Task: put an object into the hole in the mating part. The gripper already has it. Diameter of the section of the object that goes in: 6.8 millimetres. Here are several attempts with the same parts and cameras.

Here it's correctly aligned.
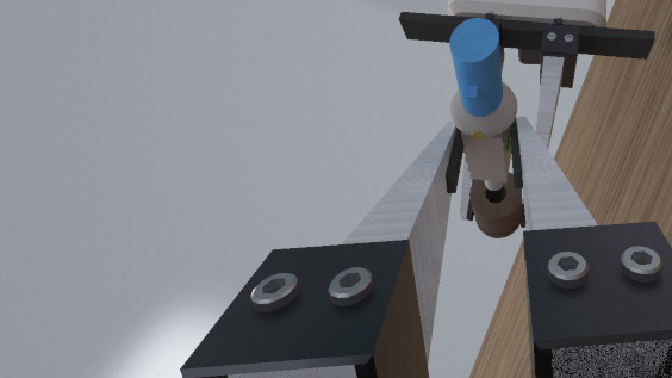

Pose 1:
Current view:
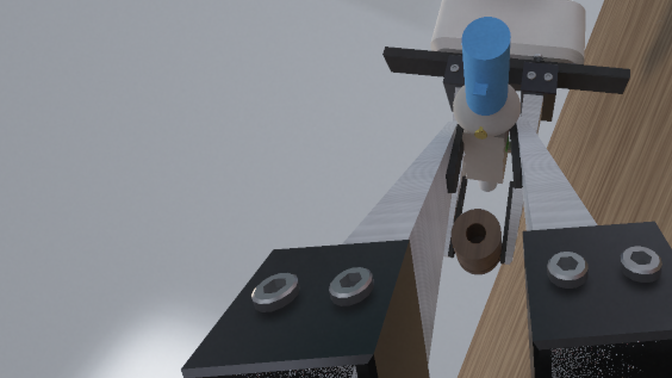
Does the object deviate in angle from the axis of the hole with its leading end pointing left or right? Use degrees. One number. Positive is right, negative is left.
-2
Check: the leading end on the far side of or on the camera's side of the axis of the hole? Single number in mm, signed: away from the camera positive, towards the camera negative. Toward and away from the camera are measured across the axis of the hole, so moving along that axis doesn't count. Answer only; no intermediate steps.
8.2
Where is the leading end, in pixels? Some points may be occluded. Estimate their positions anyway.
(487, 183)
